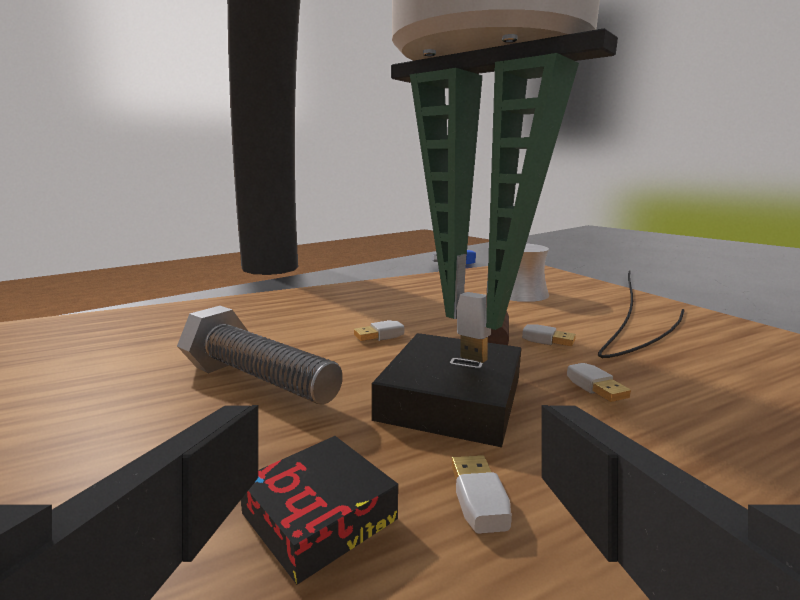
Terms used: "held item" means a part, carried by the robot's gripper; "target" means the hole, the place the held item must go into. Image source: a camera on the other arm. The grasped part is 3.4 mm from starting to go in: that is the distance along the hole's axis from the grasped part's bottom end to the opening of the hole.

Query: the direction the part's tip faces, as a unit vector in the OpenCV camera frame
[0.05, 0.96, 0.27]
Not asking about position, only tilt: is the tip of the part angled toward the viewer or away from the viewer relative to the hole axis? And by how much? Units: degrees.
1° toward
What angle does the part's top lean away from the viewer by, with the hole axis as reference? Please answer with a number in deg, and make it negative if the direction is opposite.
1
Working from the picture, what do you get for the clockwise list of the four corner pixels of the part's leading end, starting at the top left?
(460, 357), (465, 354), (487, 360), (482, 363)
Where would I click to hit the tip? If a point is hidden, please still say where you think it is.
(473, 358)
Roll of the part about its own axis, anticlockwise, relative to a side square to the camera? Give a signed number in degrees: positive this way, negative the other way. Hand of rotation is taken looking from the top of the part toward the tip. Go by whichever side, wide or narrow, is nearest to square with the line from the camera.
-32
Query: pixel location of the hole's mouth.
(466, 362)
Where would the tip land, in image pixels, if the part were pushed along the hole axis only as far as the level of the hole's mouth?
(473, 365)
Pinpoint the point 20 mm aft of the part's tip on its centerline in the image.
(473, 317)
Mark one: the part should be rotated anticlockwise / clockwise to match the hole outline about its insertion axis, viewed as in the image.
anticlockwise
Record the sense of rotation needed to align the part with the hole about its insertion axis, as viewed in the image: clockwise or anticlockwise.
anticlockwise
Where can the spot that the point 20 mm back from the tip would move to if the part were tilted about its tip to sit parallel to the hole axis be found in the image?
(476, 317)
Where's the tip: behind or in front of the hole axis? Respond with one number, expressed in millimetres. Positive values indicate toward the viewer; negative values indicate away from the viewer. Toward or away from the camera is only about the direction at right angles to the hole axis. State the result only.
2.4
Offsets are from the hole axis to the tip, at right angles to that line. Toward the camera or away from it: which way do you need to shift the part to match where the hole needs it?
Away
